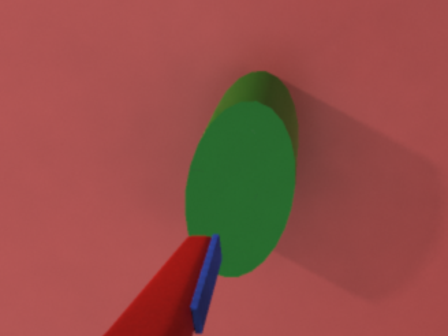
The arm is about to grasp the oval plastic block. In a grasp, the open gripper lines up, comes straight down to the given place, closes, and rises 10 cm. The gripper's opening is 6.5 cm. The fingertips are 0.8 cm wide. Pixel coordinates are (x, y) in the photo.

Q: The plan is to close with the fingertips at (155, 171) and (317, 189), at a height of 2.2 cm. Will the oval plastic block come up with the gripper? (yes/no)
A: yes
